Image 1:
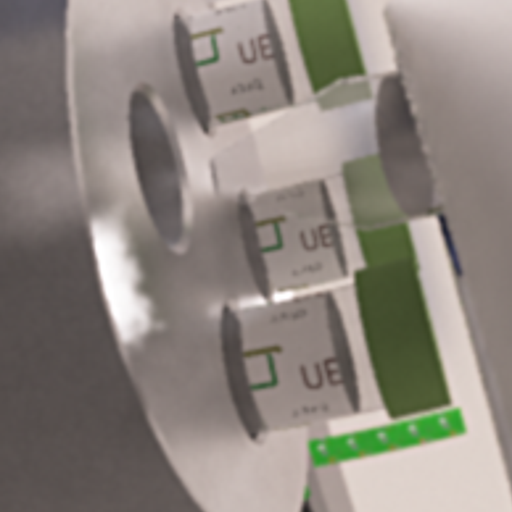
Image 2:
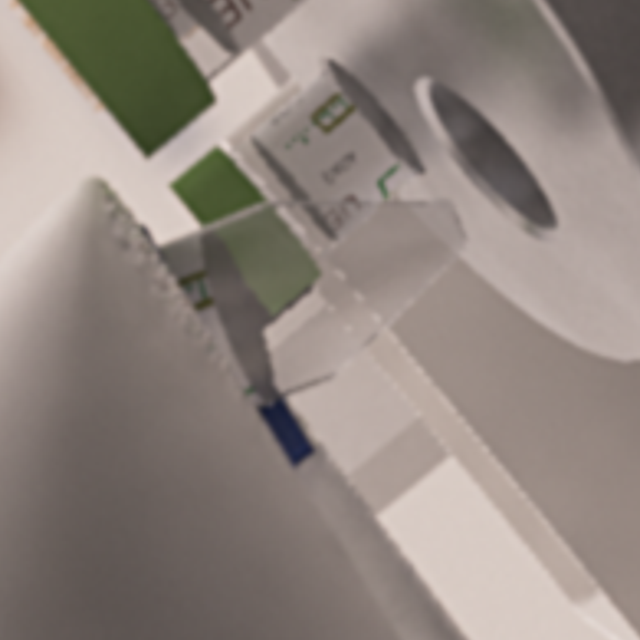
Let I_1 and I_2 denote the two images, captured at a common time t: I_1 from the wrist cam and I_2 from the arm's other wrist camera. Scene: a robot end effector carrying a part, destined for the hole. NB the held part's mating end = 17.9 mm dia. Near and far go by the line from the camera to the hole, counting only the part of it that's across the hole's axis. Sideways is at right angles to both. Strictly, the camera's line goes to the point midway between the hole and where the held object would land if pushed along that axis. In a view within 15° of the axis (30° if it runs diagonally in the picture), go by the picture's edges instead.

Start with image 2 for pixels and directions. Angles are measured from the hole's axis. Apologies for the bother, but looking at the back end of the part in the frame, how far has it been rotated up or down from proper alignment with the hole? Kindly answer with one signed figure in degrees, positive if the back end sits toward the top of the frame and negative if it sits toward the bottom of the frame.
+18°

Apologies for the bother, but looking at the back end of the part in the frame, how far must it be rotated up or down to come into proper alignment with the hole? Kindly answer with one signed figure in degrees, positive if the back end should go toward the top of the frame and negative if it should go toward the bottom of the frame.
-18°

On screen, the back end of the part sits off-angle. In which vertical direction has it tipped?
Up

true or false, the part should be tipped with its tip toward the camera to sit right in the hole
false

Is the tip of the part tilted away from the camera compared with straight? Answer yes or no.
no

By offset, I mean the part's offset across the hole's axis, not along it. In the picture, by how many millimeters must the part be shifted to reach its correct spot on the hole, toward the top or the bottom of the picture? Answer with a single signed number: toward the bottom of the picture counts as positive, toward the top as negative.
-3 mm

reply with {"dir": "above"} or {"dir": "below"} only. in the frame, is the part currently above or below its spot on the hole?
{"dir": "below"}

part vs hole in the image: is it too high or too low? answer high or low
low

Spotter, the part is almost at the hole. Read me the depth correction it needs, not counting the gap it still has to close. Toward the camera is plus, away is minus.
-5 mm

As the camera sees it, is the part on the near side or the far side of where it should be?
the near side
